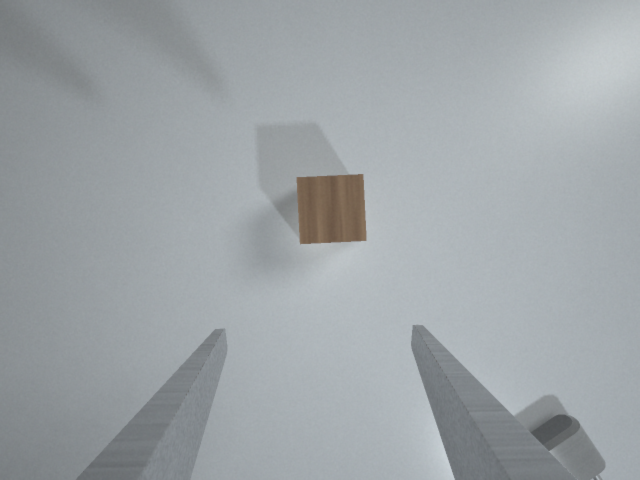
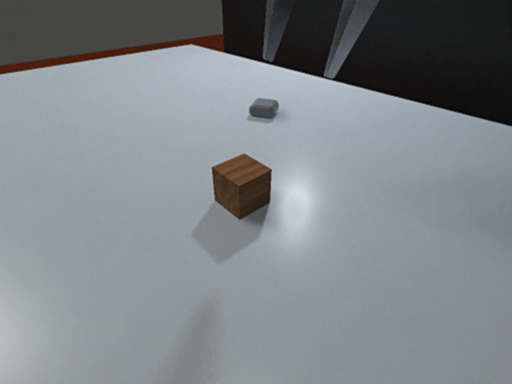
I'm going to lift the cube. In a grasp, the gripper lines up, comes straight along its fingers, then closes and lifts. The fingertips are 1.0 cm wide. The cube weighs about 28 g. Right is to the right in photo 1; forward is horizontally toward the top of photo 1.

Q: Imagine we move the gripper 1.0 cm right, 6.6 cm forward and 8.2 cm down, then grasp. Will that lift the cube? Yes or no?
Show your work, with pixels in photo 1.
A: Open fingertips: [282, 178] and [389, 176]
Their height above the table: 2.8 cm
Way in: clear.
The fingers overlap it by 1.1 cm from their tips.
Width at the pads: 3.5 cm
Once gripped, the pads press on it head-on.
Weight: about 28 g
Center of mass: [330, 211]
The pads can hold that.
Answer: Yes

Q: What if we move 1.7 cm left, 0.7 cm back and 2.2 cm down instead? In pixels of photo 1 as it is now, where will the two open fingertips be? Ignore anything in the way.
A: [196, 340] and [351, 337]

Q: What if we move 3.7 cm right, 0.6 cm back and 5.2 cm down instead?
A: [332, 318] and [459, 315]

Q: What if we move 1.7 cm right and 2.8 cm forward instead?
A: [280, 251] and [465, 247]

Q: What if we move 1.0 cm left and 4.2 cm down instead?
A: [228, 311] and [363, 308]

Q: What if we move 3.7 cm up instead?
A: [181, 389] and [458, 383]
